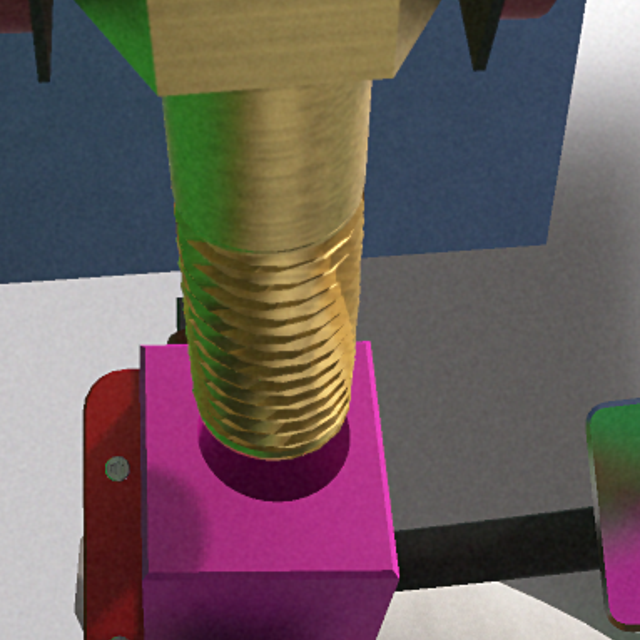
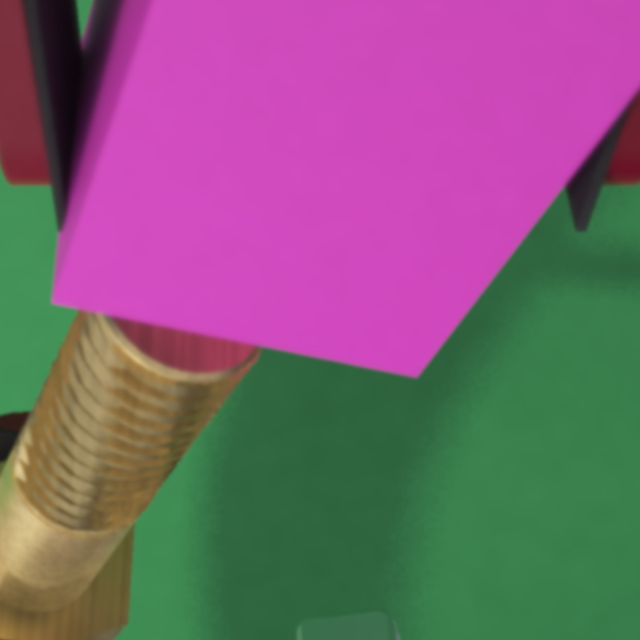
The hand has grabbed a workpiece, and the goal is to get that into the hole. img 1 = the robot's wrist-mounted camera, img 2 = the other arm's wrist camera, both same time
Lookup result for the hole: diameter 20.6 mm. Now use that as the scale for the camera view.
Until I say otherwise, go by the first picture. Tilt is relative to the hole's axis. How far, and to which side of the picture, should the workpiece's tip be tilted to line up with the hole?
5° to the left
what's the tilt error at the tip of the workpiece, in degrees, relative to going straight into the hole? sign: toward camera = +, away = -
+2°
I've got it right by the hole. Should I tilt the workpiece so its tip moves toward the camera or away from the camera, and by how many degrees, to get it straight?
Tip away from the camera, 2°
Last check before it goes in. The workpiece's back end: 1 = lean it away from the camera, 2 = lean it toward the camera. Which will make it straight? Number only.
2
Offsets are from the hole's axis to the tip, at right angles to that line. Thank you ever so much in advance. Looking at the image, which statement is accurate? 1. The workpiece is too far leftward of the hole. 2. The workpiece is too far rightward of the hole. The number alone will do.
1
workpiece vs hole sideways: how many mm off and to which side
0.8 mm, left
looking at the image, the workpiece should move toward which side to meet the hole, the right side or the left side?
the right side
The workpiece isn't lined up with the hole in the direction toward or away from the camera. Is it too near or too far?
Too near
